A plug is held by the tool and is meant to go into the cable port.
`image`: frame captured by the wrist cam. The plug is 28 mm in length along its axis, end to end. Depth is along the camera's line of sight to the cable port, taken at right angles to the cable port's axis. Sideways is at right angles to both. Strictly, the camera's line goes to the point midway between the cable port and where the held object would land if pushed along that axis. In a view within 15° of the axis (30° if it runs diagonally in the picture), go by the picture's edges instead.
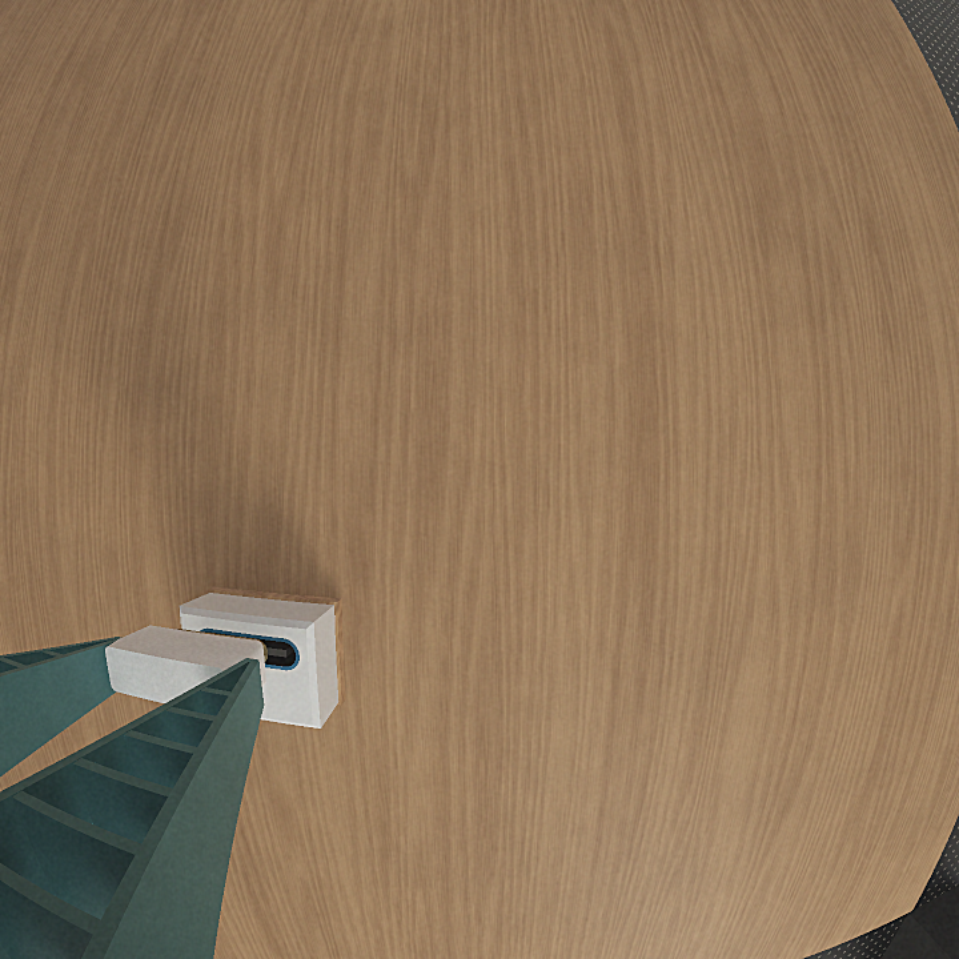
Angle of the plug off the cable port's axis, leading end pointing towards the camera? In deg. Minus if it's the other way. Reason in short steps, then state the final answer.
If it were straight, the plug would be seen about 36° from end-on
It's seen about 36° from end-on
Its back end leans 36 - 36 = 0°
=> 0

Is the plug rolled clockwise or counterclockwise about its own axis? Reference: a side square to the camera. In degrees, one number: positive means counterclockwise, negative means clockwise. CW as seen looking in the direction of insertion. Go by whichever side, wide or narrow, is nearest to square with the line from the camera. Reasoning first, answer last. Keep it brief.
Across its leading end, its midline runs from (216, 633) to (219, 658)
Square to the camera, that would run from (210, 634) to (225, 657)
So it's rolled about 33° clockwise
=> -33

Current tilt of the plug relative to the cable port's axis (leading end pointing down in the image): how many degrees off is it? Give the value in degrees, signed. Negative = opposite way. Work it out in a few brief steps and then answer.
Leading end at (217, 646)
20 mm back along its center line: (180, 669)
If it were straight, that would be at (180, 669)
The difference has a component of 0.0 px down in the image
At about 4.04 px/mm, that's 0.0 / 4.04 = 0.0 mm
Its back end leans asin(0.0 / 20) = 0° that way
=> 0

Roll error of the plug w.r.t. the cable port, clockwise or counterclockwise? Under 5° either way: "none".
none

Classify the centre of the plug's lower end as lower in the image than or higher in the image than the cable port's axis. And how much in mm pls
higher, 5.2 mm

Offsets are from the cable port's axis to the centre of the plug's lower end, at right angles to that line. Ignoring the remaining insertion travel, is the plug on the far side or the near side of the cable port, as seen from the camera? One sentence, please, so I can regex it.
It is on the far side.

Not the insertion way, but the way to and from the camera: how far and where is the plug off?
2.2 mm too far from the camera
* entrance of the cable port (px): (245, 649)
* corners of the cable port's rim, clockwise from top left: (199, 630), (294, 643), (296, 668), (201, 654)
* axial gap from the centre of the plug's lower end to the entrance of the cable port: 8.2 mm
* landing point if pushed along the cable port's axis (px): (231, 637)
